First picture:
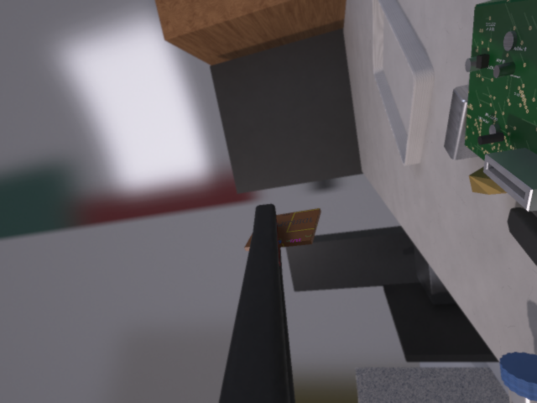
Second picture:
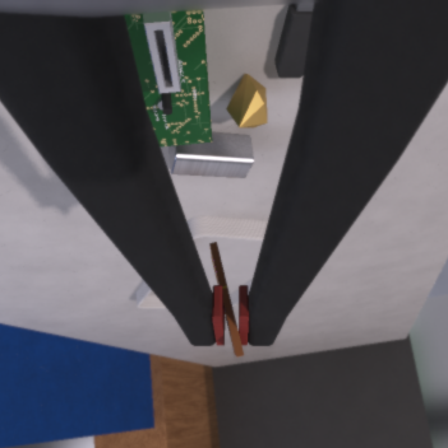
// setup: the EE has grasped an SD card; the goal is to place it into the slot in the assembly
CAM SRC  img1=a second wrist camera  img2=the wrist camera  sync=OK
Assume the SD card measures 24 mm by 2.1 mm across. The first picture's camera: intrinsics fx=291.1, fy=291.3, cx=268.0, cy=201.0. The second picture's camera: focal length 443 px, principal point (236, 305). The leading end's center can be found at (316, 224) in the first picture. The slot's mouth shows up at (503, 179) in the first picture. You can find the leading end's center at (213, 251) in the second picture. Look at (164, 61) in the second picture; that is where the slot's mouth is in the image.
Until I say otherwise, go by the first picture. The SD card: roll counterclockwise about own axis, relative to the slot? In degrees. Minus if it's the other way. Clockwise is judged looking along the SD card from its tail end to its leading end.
1
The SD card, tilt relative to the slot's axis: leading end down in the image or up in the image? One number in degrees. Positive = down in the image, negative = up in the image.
-1
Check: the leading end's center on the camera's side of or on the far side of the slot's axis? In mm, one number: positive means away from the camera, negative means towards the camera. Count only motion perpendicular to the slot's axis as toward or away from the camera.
5.4
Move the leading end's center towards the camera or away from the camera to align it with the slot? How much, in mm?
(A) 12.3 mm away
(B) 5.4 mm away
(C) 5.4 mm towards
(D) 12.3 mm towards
C
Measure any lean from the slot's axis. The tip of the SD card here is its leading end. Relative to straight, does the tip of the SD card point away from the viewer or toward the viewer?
toward
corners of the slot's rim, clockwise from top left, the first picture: (487, 163), (524, 193), (523, 200), (486, 169)
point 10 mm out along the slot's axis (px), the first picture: (472, 184)
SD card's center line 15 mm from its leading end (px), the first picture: (285, 228)
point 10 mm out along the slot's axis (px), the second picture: (166, 86)
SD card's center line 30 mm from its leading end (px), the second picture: (237, 348)
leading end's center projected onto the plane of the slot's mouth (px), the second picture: (193, 59)
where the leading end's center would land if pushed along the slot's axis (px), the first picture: (500, 202)
